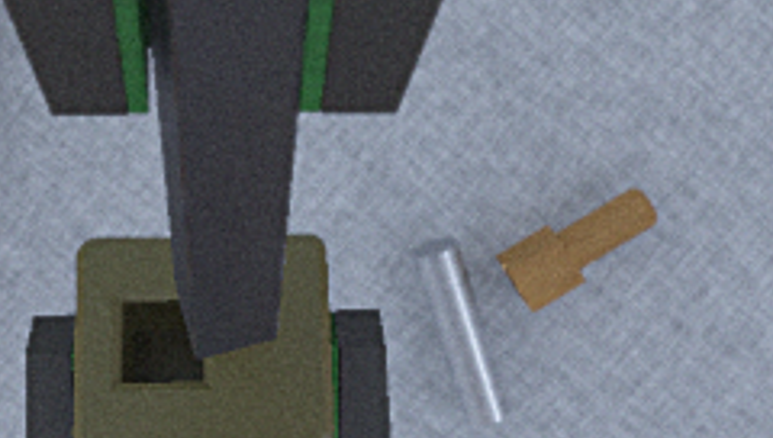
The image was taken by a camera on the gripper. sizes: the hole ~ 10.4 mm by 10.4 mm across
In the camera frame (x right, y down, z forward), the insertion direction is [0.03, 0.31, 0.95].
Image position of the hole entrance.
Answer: (161, 339)

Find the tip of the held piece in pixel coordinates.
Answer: (225, 309)

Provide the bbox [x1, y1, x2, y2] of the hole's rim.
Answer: [120, 297, 204, 381]

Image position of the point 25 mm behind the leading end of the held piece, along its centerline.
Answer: (225, 230)

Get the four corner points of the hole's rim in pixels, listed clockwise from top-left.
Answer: (120, 299), (203, 297), (204, 380), (120, 381)

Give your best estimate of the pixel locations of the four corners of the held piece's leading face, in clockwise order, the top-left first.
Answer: (173, 281), (255, 260), (278, 338), (195, 360)

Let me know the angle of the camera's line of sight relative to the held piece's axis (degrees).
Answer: 19

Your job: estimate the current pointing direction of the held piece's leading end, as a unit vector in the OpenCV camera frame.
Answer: [0.01, 0.42, 0.91]

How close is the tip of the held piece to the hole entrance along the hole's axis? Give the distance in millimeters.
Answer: Hard to tell when looking along the axis: roughly 6 to 25 mm. A side view would help.

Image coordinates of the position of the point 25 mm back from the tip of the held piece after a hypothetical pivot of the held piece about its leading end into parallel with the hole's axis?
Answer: (221, 258)

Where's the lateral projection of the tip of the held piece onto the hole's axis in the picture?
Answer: (155, 320)

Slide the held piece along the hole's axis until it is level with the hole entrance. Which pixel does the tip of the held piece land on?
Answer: (227, 329)

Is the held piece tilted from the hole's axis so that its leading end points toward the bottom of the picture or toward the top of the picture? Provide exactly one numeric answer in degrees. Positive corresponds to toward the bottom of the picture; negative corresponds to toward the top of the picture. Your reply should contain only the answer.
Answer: +7

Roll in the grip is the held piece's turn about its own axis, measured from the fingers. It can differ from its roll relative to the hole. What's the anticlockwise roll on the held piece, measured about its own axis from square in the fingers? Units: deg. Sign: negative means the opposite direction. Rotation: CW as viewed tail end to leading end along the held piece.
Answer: +15

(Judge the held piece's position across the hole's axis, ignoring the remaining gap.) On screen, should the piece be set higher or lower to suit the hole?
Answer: lower

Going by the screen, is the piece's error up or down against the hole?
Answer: The error is up on the screen.

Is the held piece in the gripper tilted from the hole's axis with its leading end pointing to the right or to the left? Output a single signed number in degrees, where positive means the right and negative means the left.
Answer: -1

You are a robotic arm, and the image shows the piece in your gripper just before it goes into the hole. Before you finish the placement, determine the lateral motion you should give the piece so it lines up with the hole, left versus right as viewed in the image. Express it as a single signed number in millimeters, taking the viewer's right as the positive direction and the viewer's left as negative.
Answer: -8.2 mm

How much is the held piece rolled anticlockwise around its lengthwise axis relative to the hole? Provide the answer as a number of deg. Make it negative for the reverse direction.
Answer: +14

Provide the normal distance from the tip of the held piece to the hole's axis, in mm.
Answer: 8.3
